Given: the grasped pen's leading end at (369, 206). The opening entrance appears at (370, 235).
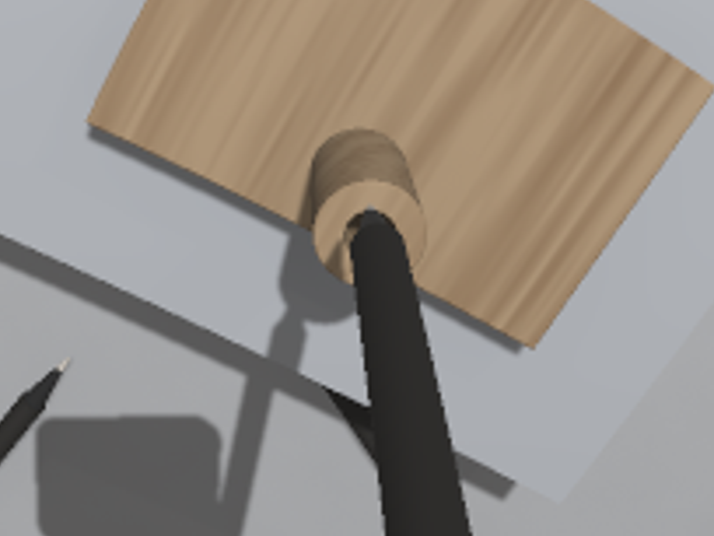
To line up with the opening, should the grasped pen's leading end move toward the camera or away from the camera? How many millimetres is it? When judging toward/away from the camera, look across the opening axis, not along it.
away, 15 mm

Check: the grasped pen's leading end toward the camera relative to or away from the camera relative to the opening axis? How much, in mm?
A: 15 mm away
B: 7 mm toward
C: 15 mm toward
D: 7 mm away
C

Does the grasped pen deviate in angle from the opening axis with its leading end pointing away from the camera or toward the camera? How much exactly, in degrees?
toward, 2°

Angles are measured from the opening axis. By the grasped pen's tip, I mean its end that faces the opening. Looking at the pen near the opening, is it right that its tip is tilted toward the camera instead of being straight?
Yes

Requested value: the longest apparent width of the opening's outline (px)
54 px

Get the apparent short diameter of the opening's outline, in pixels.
50 px

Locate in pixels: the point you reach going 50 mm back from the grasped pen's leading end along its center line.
(393, 334)

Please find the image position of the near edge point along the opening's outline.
(365, 210)

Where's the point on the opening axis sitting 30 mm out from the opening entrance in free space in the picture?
(381, 292)

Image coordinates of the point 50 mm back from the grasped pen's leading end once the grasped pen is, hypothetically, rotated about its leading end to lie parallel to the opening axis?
(392, 323)

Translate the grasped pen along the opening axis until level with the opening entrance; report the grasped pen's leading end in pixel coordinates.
(360, 162)
